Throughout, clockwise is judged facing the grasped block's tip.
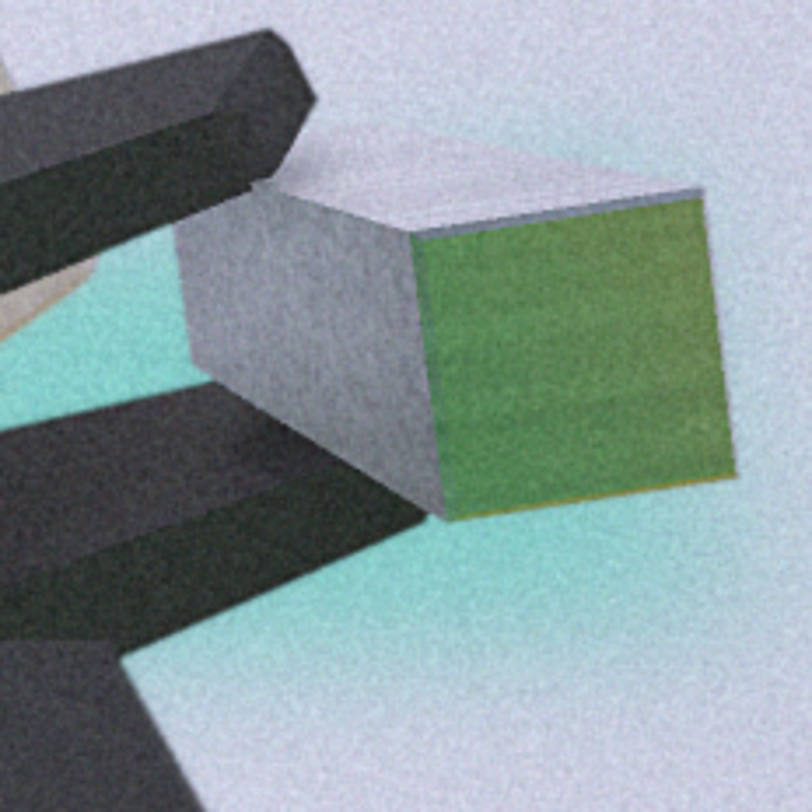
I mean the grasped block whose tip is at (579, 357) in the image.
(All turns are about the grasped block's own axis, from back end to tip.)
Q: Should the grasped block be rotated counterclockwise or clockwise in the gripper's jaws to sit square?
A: counterclockwise
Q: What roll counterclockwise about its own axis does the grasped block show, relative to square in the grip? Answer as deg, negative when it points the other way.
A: -20
